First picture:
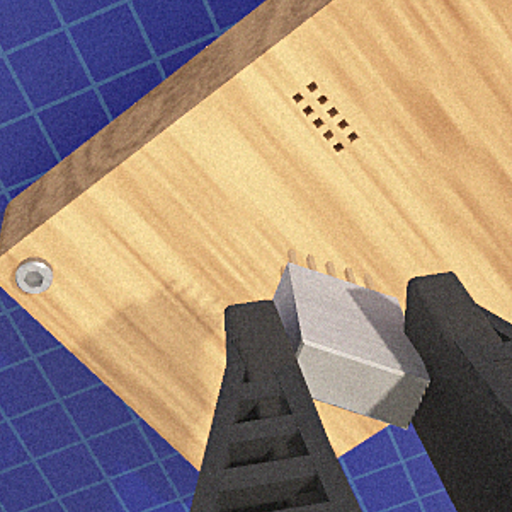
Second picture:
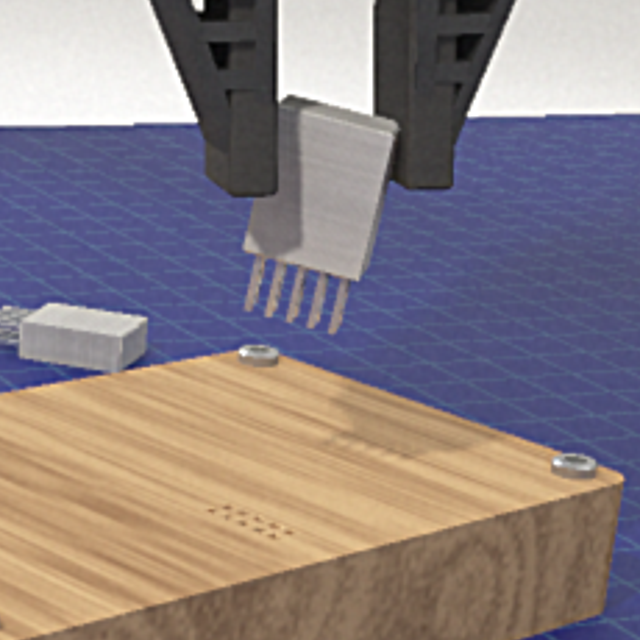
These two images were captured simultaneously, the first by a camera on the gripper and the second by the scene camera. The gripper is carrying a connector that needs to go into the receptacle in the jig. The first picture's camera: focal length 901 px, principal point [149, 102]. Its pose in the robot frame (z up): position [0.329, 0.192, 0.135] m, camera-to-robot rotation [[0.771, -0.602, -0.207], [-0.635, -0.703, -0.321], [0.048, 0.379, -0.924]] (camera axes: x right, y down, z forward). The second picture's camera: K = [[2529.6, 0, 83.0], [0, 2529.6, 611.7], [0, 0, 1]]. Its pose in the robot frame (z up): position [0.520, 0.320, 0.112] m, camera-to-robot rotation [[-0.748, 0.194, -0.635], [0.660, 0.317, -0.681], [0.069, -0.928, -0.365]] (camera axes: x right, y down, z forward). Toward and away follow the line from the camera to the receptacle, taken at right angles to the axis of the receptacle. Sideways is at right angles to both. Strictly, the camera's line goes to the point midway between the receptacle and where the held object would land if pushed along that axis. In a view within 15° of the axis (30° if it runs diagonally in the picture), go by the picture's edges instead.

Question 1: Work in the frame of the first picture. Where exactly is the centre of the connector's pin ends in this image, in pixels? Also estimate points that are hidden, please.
[325, 272]
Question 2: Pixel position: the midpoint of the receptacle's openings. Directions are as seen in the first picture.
[325, 118]
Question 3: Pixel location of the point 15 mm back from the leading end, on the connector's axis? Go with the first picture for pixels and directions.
[342, 335]
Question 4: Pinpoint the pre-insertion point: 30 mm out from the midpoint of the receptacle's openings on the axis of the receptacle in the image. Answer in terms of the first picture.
[386, 223]
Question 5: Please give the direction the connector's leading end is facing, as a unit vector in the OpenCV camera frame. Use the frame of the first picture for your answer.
[0.06, -0.28, 0.96]
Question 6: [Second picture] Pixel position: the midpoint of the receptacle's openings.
[251, 520]
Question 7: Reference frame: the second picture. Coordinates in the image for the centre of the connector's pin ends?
[291, 318]
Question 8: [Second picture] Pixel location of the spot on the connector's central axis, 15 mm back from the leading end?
[320, 195]
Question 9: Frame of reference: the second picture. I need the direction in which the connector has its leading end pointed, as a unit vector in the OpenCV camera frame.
[-0.18, 0.88, 0.45]
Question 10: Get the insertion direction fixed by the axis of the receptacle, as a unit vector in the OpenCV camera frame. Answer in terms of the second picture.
[-0.07, 0.93, 0.37]
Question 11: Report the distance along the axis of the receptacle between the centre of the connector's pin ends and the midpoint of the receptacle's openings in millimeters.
20.8 mm
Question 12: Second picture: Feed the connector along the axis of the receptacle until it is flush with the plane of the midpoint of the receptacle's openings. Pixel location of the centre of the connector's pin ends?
[274, 488]
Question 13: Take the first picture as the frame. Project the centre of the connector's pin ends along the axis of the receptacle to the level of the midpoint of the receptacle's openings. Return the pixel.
[293, 194]
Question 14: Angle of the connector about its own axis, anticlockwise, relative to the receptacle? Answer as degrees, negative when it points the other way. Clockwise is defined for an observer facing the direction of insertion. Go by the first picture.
32
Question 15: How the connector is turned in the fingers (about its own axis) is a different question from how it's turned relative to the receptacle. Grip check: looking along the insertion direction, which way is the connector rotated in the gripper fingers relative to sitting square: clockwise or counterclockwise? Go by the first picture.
Clockwise
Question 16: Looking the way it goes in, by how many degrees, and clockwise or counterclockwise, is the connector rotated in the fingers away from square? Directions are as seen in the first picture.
It's rotated 24° clockwise away from square.
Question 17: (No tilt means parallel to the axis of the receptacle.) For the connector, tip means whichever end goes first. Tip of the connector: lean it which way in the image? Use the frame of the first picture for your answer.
Left
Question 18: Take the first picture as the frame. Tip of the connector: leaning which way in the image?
Right
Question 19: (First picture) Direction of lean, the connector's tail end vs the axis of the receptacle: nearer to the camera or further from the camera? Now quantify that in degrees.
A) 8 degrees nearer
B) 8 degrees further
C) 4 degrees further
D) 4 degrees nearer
A
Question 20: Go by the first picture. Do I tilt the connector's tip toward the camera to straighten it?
Yes.
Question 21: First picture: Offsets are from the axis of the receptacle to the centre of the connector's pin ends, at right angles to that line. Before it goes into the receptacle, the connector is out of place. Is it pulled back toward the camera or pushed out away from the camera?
Pushed out
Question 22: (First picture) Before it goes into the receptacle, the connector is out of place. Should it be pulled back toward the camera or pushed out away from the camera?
Pulled back
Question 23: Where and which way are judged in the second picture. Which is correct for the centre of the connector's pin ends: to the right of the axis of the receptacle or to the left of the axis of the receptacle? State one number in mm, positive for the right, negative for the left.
2.3
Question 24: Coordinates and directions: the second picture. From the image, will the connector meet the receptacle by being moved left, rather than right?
Yes
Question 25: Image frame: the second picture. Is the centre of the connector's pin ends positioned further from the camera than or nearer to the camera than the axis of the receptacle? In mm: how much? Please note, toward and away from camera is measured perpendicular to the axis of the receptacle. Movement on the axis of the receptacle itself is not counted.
12.6 mm further
